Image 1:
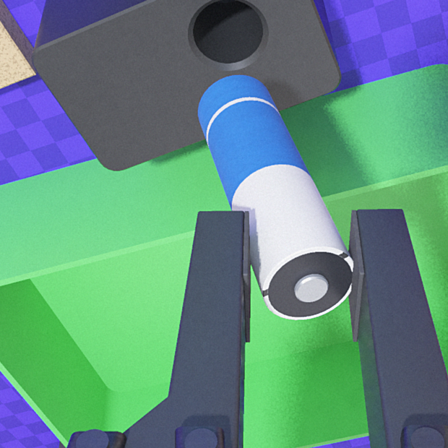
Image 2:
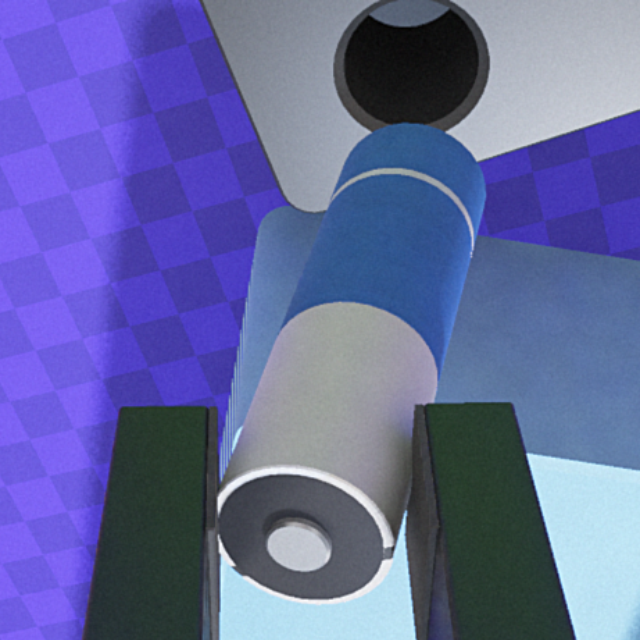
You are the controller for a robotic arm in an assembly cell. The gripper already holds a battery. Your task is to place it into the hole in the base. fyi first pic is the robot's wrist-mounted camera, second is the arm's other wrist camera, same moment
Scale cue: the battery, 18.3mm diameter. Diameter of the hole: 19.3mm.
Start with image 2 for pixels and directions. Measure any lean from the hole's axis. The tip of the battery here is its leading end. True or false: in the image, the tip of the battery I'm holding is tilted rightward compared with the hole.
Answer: True
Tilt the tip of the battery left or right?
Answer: Left
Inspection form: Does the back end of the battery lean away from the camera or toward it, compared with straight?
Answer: The back end leans 2° away from the camera.
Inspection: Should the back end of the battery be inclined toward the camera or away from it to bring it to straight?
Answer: The back end should be inclined 2° toward the camera.
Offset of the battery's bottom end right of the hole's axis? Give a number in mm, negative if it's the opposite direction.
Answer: -0.3
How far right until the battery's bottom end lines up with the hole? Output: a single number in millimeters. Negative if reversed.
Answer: 0.3
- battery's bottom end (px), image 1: (234, 108)
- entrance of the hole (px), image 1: (228, 35)
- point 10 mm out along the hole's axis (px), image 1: (229, 54)
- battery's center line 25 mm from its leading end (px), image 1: (259, 165)
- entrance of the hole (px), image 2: (411, 69)
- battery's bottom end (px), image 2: (412, 188)
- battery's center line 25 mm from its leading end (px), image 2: (376, 302)
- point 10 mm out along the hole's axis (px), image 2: (412, 100)
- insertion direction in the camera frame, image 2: [0.08, -0.66, 0.75]
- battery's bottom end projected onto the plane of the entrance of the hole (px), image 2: (409, 67)
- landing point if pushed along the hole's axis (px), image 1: (229, 35)
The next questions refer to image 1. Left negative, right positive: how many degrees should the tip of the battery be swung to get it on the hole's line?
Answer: 10°
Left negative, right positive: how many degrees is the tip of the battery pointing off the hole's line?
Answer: -10°
